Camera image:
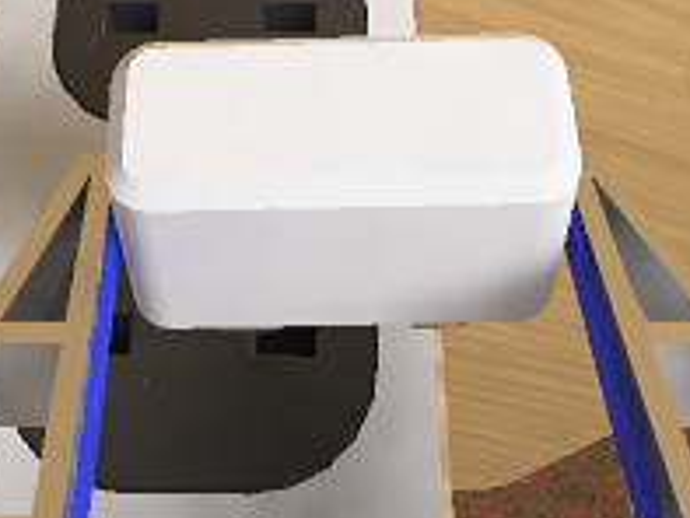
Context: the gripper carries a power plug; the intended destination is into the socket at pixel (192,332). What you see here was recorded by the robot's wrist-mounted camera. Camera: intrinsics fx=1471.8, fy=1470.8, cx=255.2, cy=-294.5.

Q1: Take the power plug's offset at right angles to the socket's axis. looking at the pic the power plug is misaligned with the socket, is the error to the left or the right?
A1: to the right

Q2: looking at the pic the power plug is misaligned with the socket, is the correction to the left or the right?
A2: to the left

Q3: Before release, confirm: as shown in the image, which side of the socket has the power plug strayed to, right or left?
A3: Right

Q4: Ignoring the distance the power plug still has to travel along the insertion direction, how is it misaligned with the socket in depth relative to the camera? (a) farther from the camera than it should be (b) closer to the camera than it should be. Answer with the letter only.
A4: b

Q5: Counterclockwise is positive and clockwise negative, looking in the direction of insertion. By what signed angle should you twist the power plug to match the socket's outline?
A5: -1.5°

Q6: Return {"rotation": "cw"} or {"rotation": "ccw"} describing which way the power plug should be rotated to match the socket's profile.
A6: {"rotation": "cw"}
